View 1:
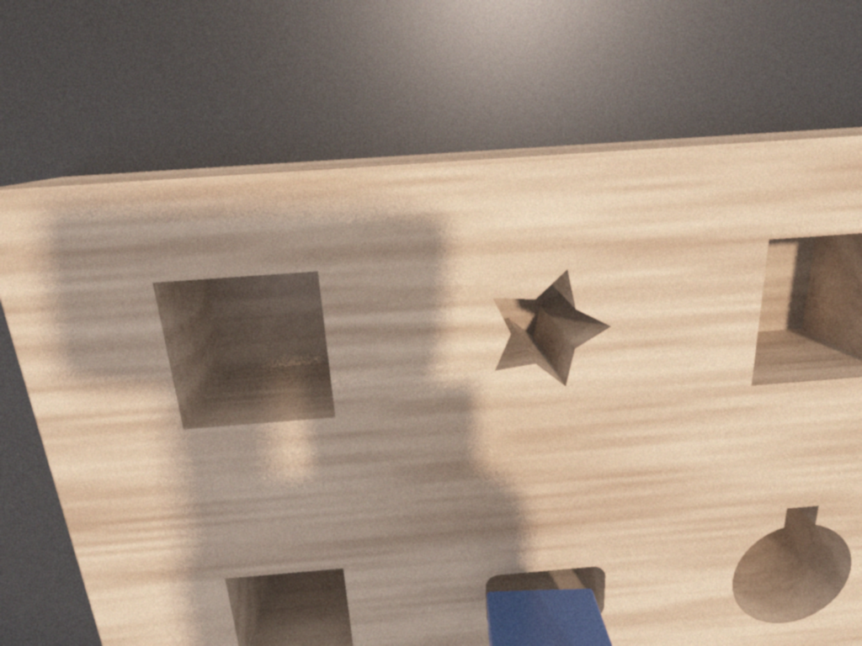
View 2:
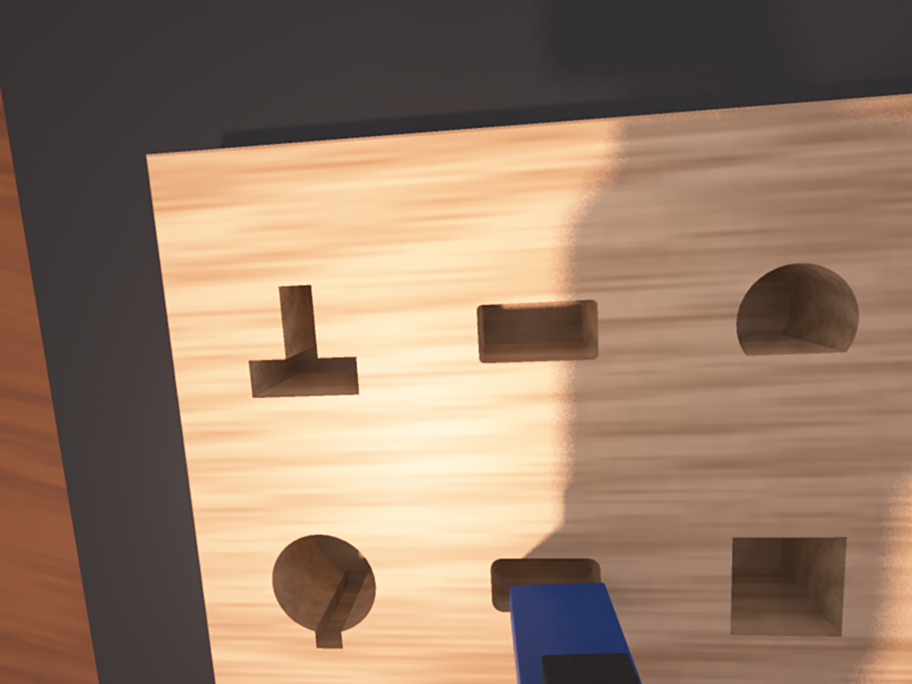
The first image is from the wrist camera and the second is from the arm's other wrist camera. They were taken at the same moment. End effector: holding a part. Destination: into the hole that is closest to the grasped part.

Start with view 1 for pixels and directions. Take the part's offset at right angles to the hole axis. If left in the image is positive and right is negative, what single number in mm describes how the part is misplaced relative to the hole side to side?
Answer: +1.5 mm

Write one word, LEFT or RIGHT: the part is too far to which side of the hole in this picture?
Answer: LEFT

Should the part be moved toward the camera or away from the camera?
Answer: away from the camera

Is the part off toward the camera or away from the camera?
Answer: toward the camera

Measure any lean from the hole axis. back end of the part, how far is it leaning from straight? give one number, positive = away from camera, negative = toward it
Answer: -6°

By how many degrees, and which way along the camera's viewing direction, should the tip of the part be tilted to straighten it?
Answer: 6° toward the camera

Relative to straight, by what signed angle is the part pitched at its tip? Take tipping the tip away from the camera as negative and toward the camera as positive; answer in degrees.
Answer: -6°

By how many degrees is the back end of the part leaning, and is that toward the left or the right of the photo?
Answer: 3°, toward the left.
